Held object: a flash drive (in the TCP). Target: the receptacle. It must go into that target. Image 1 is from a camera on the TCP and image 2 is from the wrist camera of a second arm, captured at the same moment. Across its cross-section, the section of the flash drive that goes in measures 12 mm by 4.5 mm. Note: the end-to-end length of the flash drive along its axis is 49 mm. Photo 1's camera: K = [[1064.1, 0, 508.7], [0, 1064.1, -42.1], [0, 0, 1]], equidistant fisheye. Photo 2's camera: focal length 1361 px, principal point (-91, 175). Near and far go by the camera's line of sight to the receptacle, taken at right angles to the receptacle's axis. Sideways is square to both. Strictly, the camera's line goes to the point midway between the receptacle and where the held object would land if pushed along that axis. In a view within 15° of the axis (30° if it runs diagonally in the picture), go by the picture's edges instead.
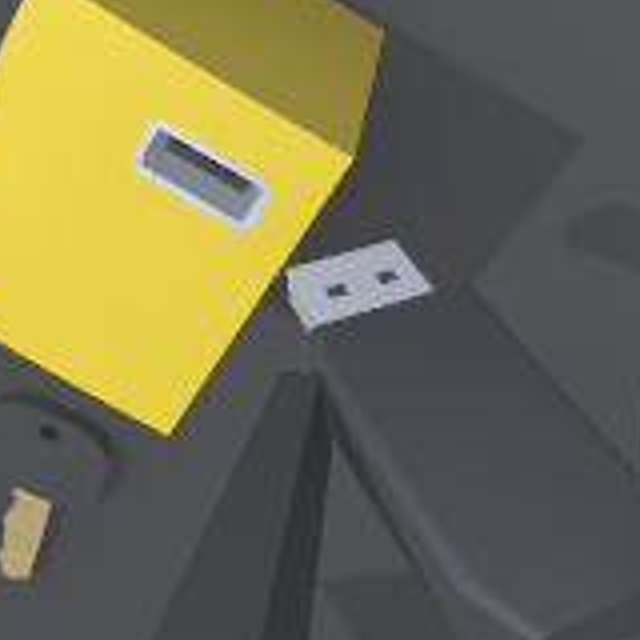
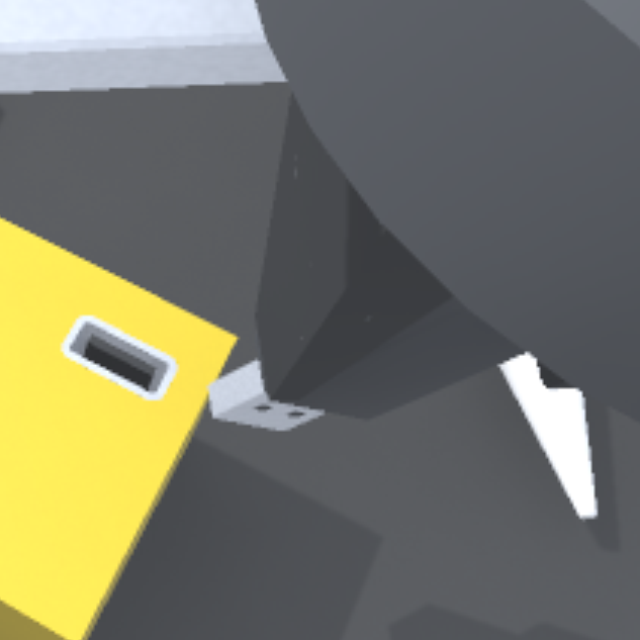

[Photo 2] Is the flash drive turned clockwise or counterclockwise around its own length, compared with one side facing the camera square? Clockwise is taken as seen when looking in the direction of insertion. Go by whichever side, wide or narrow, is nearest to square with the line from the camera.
Clockwise
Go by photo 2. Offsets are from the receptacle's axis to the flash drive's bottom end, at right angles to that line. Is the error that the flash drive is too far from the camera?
No
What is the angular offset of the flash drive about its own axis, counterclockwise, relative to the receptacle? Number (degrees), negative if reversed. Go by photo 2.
33
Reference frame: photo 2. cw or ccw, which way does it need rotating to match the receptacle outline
cw
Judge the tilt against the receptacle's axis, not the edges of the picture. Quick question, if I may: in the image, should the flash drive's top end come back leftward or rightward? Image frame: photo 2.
It should come back 26° leftward.
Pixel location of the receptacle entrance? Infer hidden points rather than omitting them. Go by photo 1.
(201, 176)
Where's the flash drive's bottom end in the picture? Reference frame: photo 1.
(342, 270)
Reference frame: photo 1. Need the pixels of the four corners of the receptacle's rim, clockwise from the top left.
(158, 127), (264, 189), (242, 223), (138, 163)
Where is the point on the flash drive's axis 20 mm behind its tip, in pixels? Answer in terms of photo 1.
(426, 390)
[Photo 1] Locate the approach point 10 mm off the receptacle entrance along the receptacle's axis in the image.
(176, 226)
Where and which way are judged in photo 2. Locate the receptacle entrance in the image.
(119, 357)
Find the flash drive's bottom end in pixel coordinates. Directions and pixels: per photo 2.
(245, 408)
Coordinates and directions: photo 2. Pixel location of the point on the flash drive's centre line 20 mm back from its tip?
(360, 353)
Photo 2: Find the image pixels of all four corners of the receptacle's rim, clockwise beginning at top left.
(85, 320), (170, 364), (154, 395), (68, 349)
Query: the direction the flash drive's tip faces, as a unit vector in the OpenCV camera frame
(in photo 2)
[-0.48, 0.45, 0.75]
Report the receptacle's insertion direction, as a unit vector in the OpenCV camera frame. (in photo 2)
[-0.01, 0.56, 0.83]
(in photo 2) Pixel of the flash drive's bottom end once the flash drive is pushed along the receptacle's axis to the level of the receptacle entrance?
(240, 418)
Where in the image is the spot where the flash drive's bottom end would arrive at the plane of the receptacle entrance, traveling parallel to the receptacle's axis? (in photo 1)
(345, 254)
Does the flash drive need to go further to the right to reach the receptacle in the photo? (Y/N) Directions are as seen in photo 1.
N
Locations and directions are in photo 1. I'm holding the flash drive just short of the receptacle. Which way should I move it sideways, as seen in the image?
Left.
